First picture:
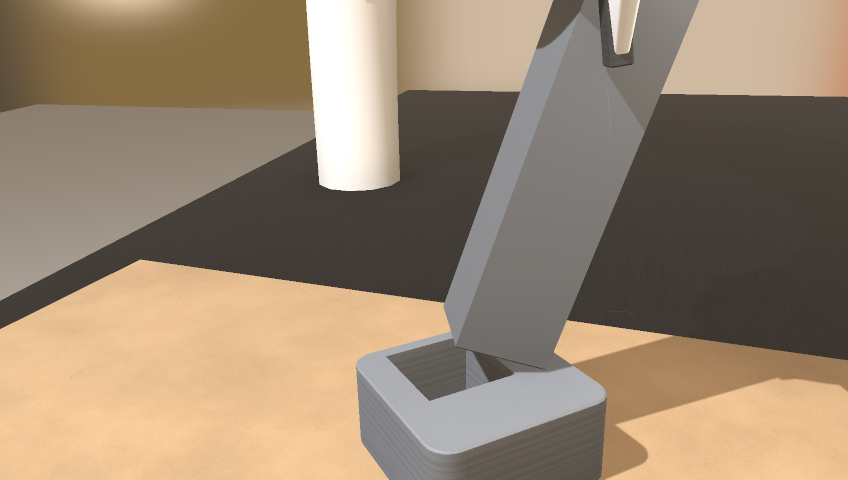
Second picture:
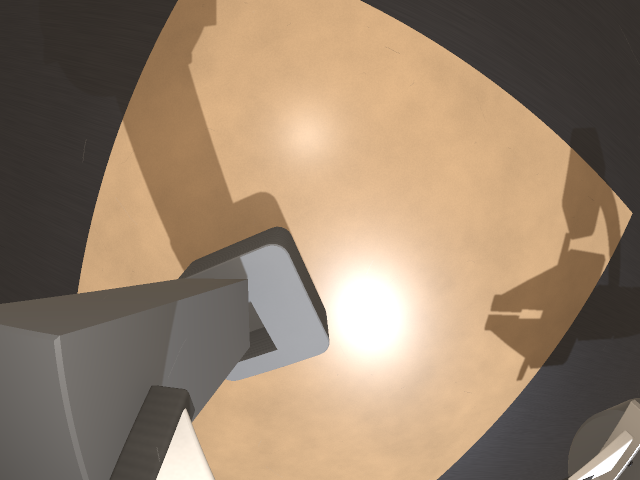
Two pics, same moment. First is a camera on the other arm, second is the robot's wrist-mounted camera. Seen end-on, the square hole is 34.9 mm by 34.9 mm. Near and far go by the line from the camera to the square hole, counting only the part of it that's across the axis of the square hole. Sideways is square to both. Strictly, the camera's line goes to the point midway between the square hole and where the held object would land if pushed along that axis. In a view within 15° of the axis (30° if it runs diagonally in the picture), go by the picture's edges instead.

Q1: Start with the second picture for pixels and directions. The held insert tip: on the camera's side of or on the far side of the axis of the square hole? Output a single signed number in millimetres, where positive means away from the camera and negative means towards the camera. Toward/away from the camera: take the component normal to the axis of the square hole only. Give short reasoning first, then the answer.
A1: The second picture: tip at [216, 312], square hole at [234, 334]
The first picture: tip at [491, 337], square hole at [449, 365]
Let g be the gap along the axis, d the offset away from the second picture's camera, and s the offset to the right in the second picture
s ≈ -13.5 mm
In the second picture it looks -7.4 mm out along the axis: 0.57 g + 0.82 d + 0.05 s = -7.4
In the first picture it looks 9.8 mm out along the axis: 0.87 g + 0.16 d - 0.47 s = 9.8
Solving: g = 6.3 mm, d = -12.6 mm
Answer: -12.6
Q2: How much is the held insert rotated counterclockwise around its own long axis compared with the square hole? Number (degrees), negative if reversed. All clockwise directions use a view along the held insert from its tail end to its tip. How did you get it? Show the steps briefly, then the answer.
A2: Across its tip, its midline runs from [215, 280] to [217, 343]
Matched to the square hole, that would run from [203, 282] to [229, 342]
So it's rolled about 22° clockwise
Answer: -22
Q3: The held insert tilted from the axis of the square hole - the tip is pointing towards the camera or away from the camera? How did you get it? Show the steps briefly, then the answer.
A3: Tip at [216, 312]
50 mm back along its center line: [178, 332]
If it were straight, that would be at [187, 373]
The difference has a component of 28.9 px towards the camera
At about 1.95 px/mm, that's 28.9 / 1.95 = 14.8 mm
Its tail end leans asin(14.8 / 50) = 17° that way, so its tip points away from the camera
Answer: Away
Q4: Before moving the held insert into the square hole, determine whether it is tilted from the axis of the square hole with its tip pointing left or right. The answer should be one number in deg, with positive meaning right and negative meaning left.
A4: 10
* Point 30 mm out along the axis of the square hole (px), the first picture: [447, 289]
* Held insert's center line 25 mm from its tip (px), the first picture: [514, 277]
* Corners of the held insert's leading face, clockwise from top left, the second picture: [185, 279], [247, 280], [248, 345], [187, 342]
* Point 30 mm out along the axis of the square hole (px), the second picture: [223, 368]
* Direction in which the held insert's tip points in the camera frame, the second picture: [-0.01, 0.05, 1.00]
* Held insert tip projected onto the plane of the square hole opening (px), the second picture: [218, 306]
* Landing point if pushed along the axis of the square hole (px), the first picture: [491, 352]
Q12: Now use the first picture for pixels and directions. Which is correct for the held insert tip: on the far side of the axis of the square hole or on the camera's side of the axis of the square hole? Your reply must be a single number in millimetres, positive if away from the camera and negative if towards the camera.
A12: 9.4
